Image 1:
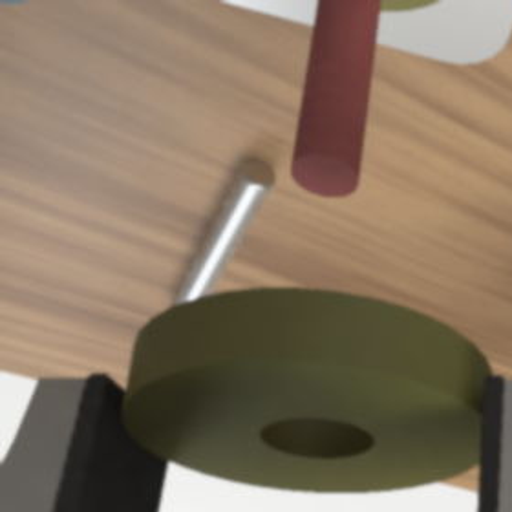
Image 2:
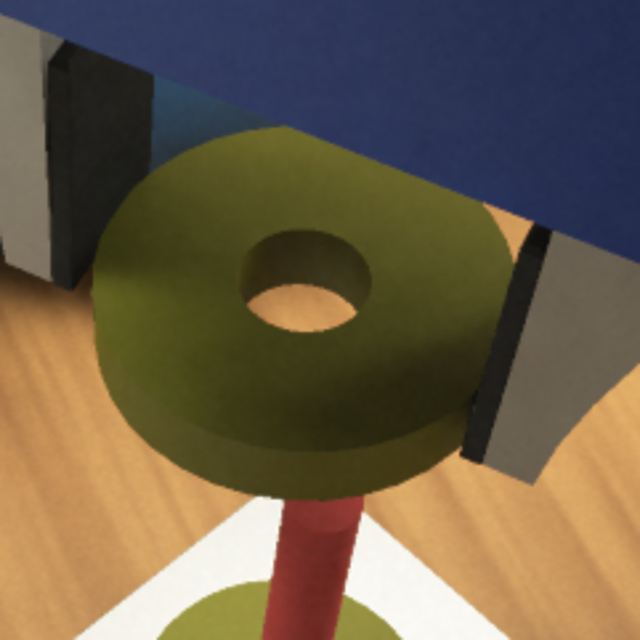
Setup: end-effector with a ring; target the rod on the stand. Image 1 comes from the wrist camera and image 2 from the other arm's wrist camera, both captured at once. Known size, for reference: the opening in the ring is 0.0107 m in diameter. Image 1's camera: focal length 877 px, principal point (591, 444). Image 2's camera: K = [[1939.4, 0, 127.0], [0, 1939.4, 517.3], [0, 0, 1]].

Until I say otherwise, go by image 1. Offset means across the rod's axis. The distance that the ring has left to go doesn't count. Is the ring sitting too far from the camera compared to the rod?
No
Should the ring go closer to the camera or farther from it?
Farther
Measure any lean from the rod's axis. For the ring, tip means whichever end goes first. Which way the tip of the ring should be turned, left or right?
It should be turned to the right.
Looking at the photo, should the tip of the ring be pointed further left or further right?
It should be pointed further right.
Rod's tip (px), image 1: (324, 177)
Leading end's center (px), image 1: (323, 375)
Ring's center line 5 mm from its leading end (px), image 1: (319, 421)
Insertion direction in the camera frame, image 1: [0.00, -0.93, 0.37]
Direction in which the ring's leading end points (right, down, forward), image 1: [-0.04, -0.93, 0.36]
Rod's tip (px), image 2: (324, 498)
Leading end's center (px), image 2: (299, 334)
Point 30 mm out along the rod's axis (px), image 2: (362, 299)
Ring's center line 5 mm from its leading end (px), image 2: (303, 294)
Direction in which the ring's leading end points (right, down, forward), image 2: [0.02, 0.55, 0.83]
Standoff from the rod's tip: 27 mm
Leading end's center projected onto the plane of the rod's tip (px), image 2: (273, 508)
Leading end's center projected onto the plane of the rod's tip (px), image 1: (351, 158)
